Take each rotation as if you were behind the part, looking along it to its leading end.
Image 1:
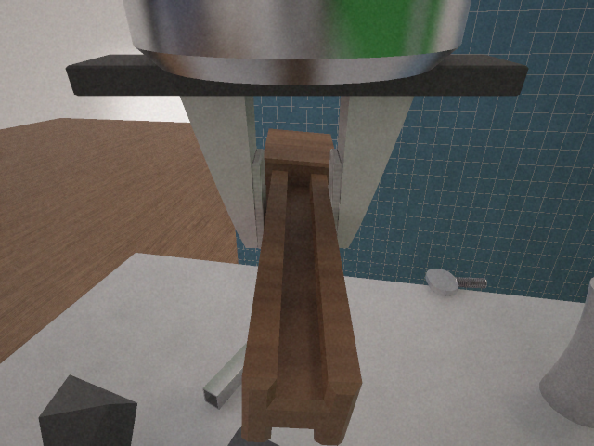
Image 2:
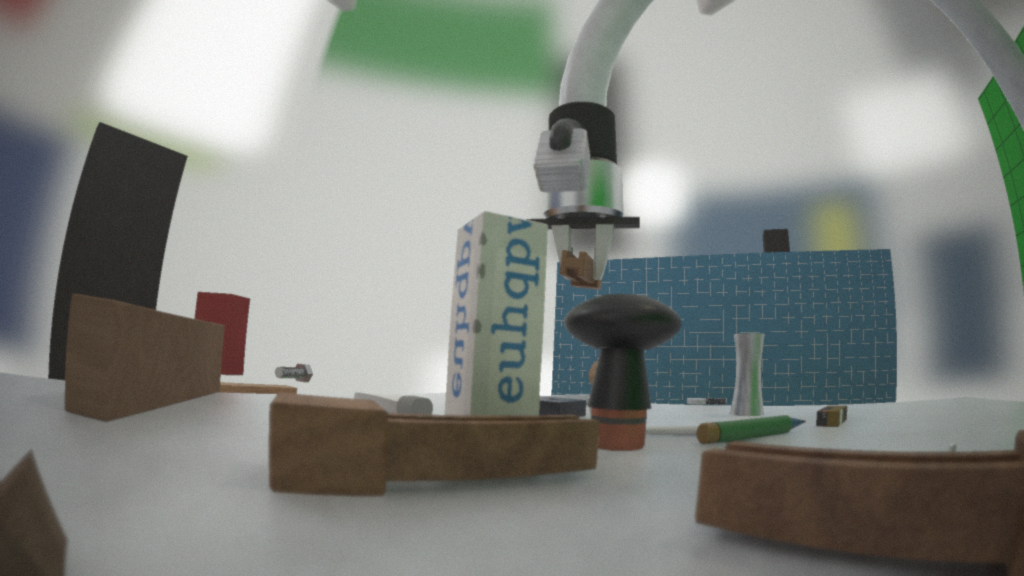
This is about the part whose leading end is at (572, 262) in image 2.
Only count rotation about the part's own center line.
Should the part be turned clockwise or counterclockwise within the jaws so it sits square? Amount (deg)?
Clockwise, 5.3 degrees

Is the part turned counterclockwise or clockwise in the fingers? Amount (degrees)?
Counterclockwise, 5.3 degrees
